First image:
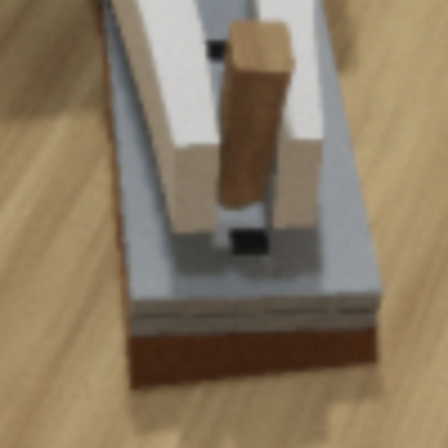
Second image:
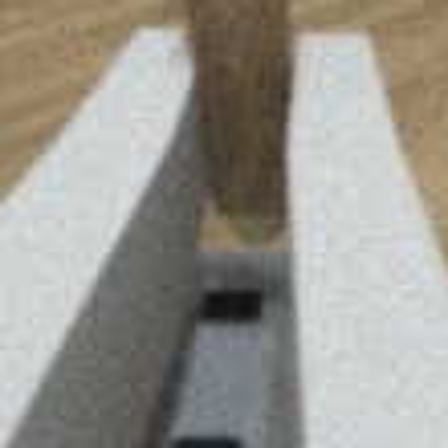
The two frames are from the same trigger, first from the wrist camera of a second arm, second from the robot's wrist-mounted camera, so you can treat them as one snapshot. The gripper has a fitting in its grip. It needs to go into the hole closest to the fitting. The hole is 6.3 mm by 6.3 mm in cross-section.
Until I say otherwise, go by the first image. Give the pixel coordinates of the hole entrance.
(249, 241)
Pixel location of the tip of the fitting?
(232, 202)
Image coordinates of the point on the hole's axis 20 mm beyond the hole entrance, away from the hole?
(259, 152)
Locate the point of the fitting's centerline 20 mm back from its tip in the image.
(249, 112)
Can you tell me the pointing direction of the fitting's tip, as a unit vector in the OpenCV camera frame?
[-0.13, 0.60, 0.79]
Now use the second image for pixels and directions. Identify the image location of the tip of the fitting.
(261, 237)
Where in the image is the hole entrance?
(232, 306)
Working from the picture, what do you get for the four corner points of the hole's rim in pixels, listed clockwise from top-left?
(204, 289), (265, 289), (261, 323), (197, 323)
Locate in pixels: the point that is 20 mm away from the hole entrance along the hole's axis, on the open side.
(223, 126)
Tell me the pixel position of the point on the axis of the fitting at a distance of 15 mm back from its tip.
(248, 94)
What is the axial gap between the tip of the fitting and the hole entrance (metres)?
0.0083
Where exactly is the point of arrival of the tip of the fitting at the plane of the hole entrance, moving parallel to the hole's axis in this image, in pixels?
(264, 310)
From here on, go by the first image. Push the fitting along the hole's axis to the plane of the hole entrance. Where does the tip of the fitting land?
(228, 238)
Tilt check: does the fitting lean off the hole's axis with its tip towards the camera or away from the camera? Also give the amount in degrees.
1° away
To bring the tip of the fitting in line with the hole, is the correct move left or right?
right
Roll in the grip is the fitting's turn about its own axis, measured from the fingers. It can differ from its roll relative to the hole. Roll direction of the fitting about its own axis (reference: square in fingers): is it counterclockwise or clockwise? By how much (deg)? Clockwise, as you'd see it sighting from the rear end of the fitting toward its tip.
Unclear from this view: probably between 17° clockwise and 12° counterclockwise. I'd look again from closer, or from another side.
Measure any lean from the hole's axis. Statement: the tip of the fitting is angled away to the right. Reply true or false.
false
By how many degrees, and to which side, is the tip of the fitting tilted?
3° to the left
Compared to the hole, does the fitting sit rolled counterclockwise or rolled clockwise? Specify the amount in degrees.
Can't tell exactly from this view: somewhere between 25° clockwise and 4° counterclockwise. A closer look or another angle would help.
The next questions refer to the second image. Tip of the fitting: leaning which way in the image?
Right
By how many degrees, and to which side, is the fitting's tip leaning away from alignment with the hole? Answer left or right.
3 degrees, right
